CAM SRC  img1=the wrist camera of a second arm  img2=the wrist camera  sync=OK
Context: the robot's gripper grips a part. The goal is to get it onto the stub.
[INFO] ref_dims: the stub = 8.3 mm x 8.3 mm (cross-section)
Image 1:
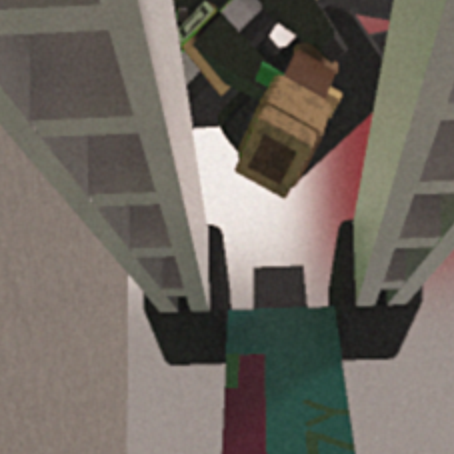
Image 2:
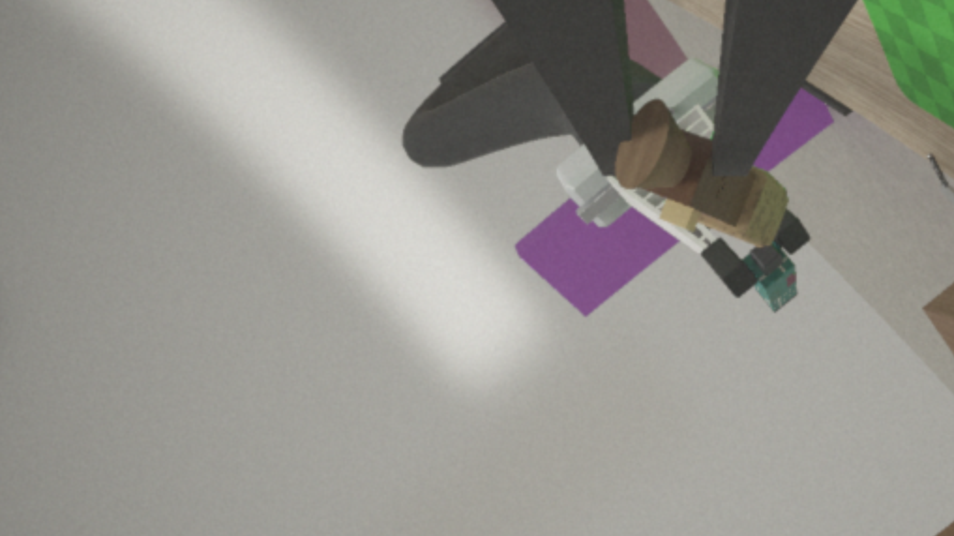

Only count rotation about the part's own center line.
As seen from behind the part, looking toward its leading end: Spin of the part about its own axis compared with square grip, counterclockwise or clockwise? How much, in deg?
Clockwise, 23 degrees
